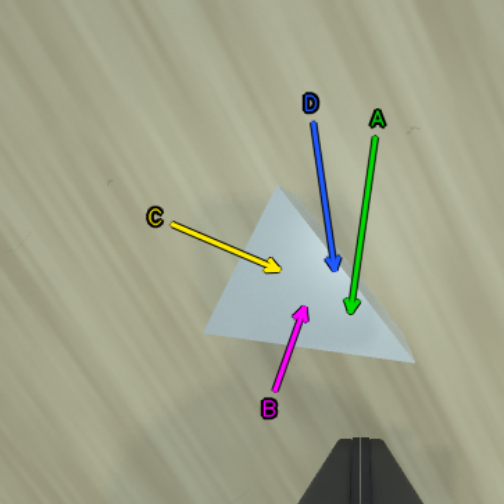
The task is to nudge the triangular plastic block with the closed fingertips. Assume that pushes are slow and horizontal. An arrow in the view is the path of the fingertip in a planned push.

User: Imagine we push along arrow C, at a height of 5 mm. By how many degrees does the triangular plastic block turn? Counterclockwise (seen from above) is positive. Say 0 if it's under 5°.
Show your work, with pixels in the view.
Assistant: The push goes from (172, 224) to (278, 269).
In the view, it goes mostly right.
The center of mass is at (307, 288). Projected to the push's height, it's at (312, 283).
The push's line passes through the center of mass.
Pushing right, through the center of mass, slides it with almost no turn.
Answer: 0
